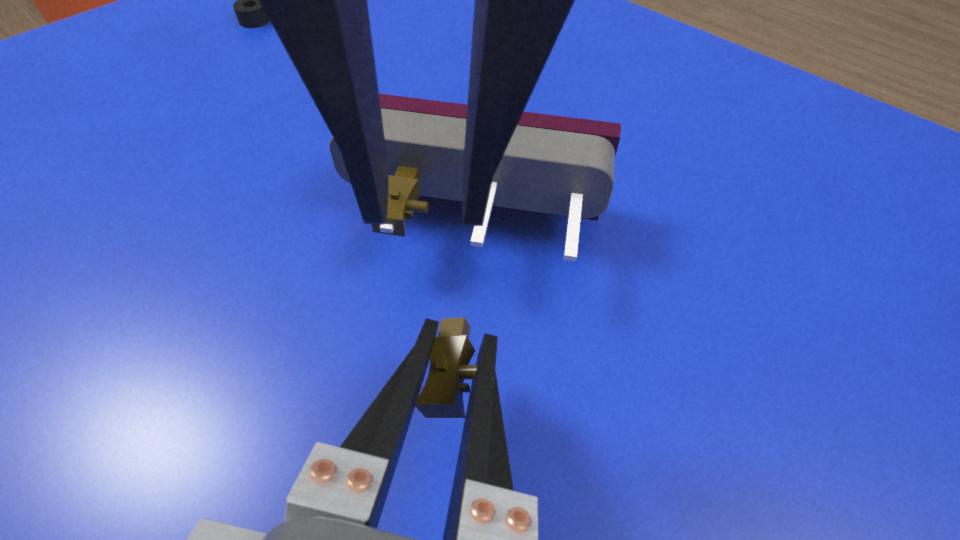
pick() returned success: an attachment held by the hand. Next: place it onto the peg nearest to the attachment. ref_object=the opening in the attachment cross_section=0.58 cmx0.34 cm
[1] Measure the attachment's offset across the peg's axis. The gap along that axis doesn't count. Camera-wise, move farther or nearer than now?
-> Farther
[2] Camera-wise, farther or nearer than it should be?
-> Nearer
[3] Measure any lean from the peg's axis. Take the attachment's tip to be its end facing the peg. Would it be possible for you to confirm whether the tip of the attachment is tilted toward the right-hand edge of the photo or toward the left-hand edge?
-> It is tilted toward the left-hand edge.
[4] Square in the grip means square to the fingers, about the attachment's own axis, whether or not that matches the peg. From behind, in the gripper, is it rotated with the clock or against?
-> against
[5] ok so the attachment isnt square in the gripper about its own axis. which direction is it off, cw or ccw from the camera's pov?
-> ccw
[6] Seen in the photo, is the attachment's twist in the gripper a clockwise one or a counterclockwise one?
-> It's a counterclockwise twist.
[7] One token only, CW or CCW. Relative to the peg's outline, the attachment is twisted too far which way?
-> CCW
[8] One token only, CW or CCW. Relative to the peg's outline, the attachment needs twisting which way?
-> CW
